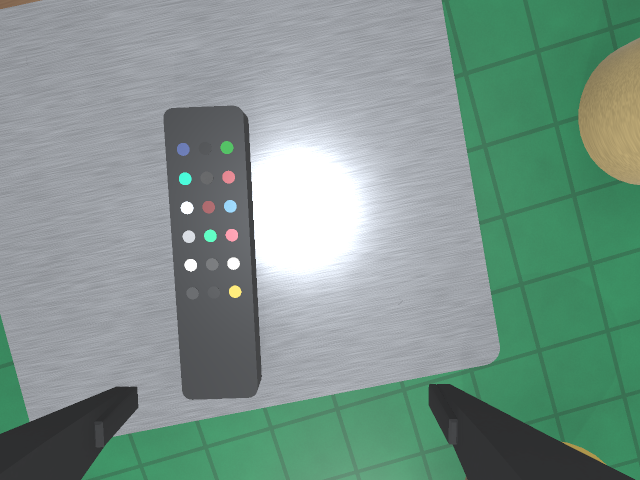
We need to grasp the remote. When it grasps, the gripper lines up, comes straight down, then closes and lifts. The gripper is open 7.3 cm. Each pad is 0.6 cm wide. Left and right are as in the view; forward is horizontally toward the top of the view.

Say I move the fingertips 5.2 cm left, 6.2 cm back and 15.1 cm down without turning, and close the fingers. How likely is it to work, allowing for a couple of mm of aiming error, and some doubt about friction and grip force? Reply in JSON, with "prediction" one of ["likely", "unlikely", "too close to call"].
{"prediction": "too close to call"}
